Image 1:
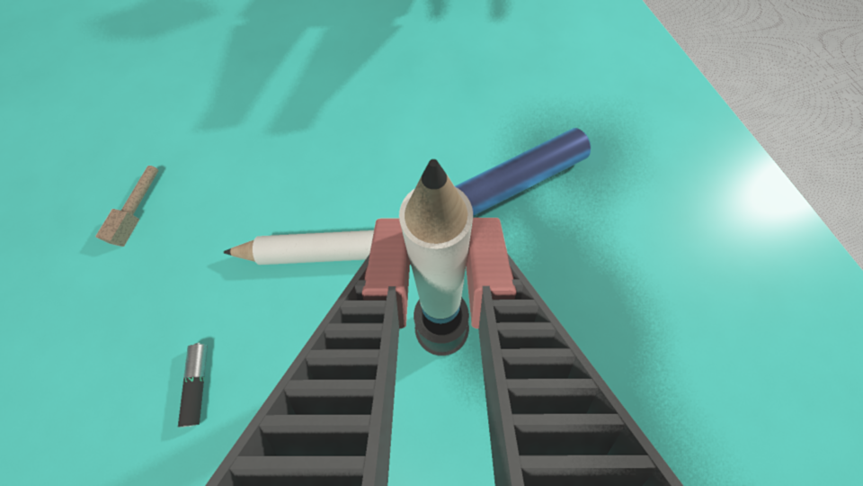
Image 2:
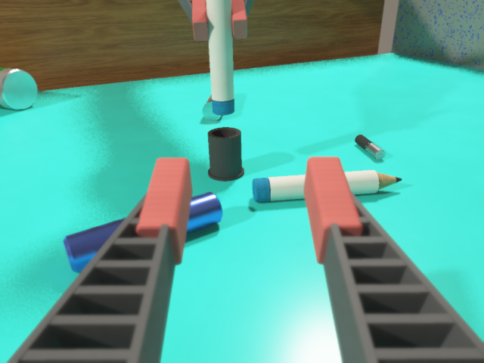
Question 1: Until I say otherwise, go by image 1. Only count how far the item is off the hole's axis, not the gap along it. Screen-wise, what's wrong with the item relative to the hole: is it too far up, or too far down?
It's too far up on the screen.

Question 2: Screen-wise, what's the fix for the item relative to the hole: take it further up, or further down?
Take it further down on the screen.

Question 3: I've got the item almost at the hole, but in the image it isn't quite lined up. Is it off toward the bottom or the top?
top
